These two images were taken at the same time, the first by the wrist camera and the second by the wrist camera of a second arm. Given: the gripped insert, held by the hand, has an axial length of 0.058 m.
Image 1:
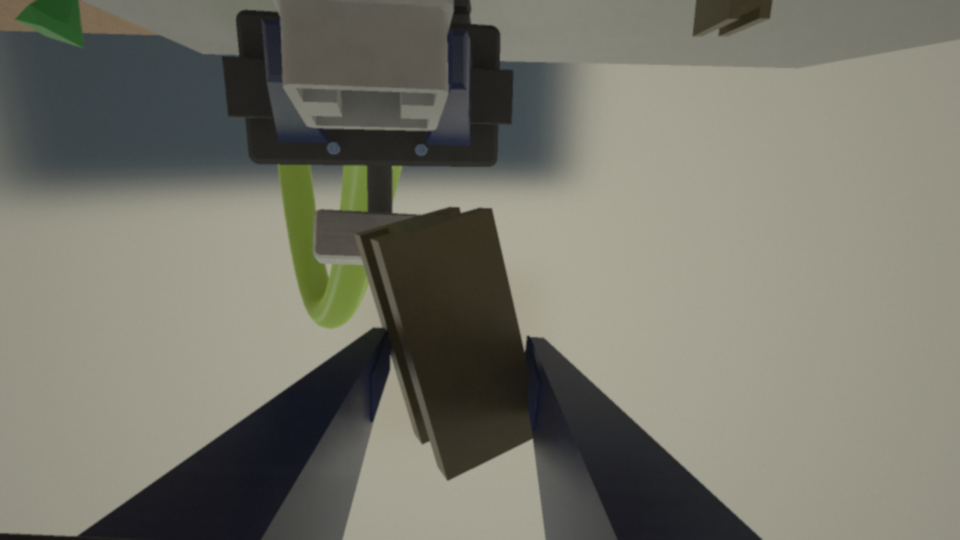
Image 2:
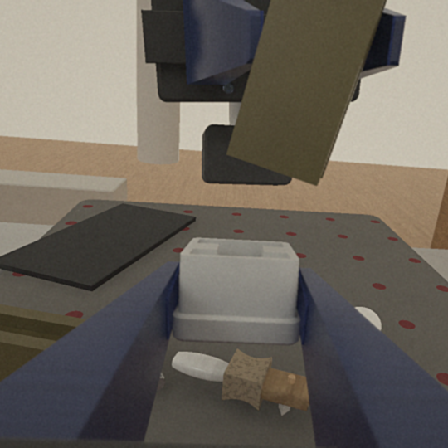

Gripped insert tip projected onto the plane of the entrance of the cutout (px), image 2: (273, 249)

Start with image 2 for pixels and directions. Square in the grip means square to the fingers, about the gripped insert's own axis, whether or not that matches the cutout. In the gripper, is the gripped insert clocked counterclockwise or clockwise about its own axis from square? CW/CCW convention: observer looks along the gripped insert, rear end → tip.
Clockwise
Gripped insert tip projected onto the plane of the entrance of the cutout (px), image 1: (415, 112)
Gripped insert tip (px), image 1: (418, 221)

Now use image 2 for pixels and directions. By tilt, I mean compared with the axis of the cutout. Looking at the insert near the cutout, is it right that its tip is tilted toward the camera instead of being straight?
No

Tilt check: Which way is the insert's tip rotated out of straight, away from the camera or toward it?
The tip is rotated 9.8° away from the camera.
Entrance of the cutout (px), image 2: (240, 247)
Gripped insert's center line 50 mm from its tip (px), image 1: (468, 407)
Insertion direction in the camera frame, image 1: [-0.02, -1.00, -0.04]
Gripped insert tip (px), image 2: (279, 166)
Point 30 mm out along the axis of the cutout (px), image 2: (245, 149)
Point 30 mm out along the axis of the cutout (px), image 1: (374, 241)

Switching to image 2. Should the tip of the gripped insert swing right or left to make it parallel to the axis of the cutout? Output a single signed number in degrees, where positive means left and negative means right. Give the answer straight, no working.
-14.3

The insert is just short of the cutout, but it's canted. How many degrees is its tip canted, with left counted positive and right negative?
+14.3°

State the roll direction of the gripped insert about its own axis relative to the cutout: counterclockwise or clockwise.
Clockwise

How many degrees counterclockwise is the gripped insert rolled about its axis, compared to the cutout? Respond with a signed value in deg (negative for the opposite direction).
-13.1
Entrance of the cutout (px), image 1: (370, 111)
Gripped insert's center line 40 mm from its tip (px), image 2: (324, 27)
